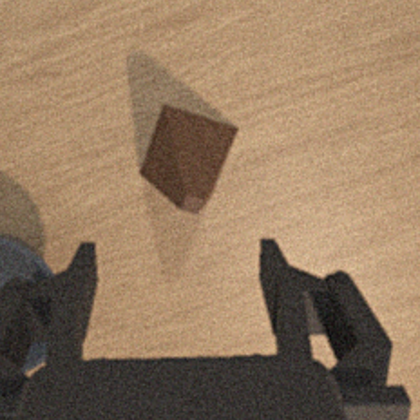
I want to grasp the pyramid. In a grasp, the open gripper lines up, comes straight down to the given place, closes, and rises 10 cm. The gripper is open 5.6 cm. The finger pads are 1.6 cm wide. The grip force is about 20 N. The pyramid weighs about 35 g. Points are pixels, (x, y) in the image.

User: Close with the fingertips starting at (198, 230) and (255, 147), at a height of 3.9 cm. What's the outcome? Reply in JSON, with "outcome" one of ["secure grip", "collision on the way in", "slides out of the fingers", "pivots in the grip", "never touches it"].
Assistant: {"outcome": "slides out of the fingers"}
